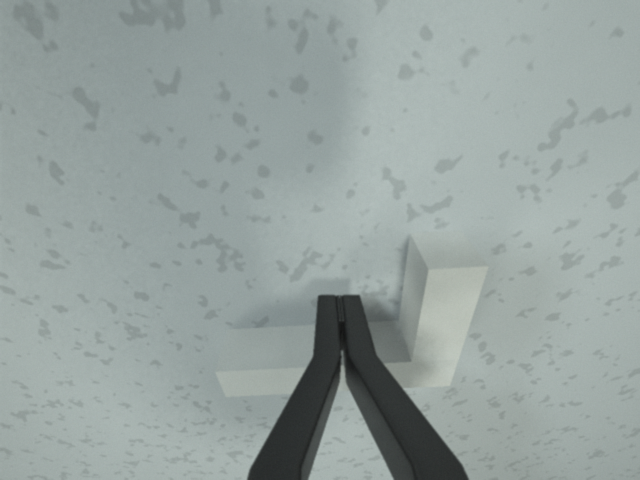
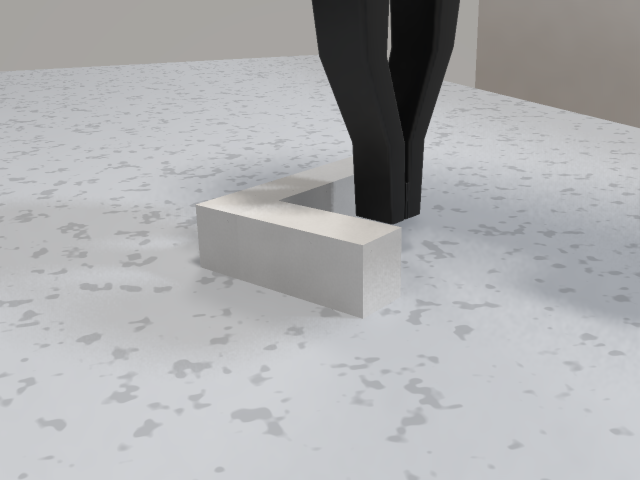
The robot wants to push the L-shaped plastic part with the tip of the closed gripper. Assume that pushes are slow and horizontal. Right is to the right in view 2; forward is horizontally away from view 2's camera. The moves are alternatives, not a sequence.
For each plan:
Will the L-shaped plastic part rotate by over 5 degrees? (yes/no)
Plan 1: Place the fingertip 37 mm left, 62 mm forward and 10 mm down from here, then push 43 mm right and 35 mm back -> yes
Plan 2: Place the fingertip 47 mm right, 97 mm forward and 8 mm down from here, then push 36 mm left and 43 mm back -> no
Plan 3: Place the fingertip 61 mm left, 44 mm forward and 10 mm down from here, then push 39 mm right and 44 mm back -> no
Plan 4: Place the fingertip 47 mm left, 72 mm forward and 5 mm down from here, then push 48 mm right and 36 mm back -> yes
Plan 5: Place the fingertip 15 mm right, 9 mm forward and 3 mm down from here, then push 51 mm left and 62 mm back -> yes
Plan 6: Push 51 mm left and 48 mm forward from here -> yes
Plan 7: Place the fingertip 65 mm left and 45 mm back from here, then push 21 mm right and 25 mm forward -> no
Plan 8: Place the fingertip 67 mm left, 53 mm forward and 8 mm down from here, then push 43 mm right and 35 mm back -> yes
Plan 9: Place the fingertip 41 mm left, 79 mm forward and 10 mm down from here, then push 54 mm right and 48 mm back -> yes
